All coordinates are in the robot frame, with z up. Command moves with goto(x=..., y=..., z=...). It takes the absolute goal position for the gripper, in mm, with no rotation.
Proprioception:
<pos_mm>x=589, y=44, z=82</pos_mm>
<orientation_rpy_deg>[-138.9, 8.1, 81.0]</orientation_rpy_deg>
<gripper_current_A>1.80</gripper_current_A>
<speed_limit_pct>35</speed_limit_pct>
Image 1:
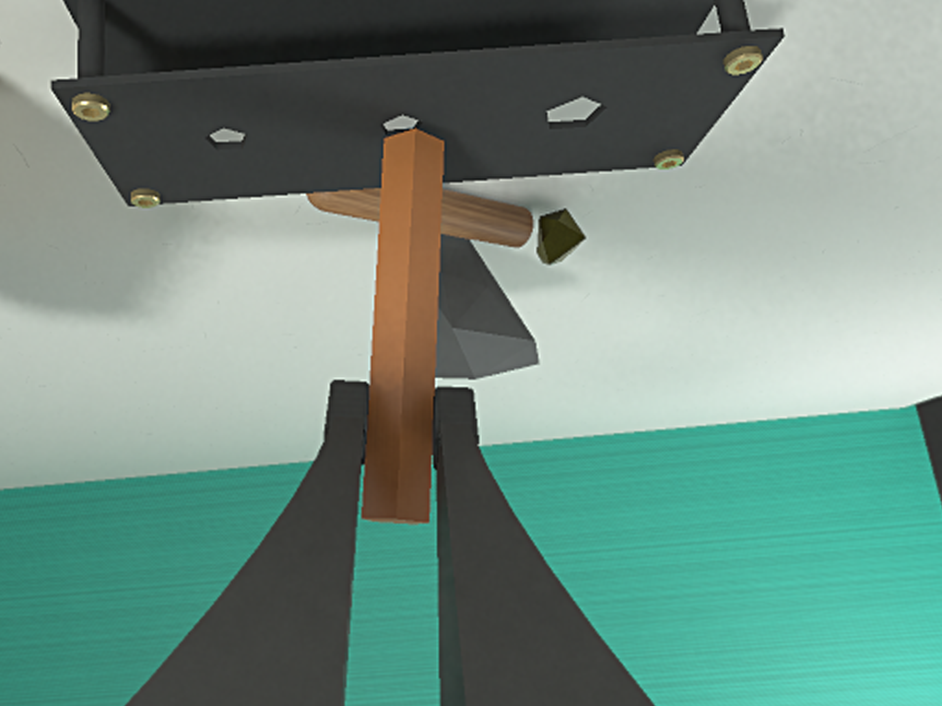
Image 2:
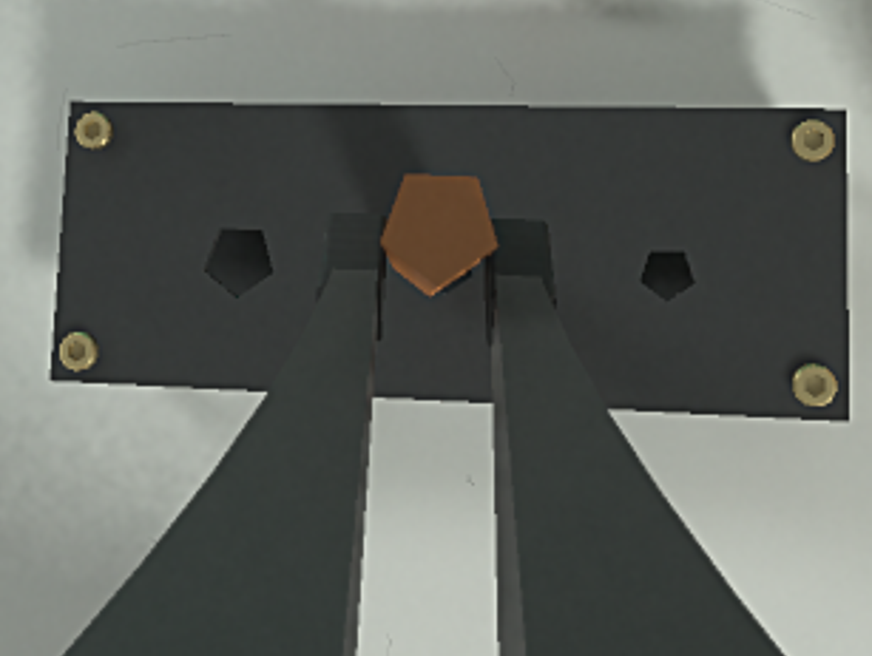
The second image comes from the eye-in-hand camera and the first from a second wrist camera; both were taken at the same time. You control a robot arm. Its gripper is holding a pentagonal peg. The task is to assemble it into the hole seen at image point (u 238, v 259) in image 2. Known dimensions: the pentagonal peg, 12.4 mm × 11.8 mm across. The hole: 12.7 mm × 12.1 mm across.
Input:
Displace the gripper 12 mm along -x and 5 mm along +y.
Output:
goto(x=577, y=49, z=82)
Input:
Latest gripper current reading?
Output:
1.80 A
